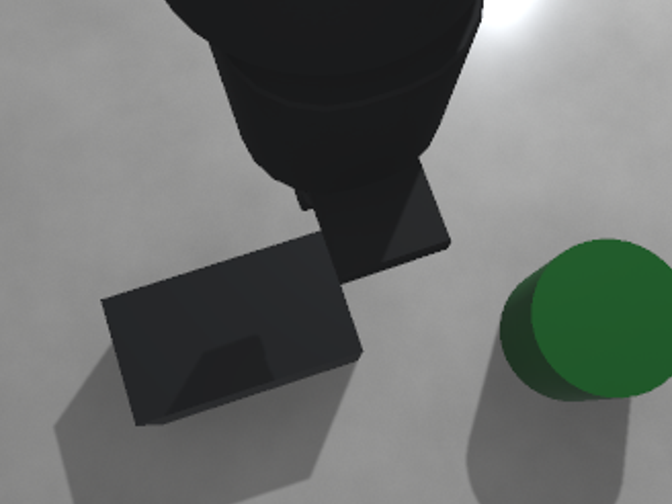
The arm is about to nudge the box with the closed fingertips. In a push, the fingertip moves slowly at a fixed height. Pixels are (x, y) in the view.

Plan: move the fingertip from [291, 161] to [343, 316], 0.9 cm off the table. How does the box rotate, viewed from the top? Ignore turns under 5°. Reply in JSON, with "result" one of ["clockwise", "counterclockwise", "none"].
{"result": "clockwise"}
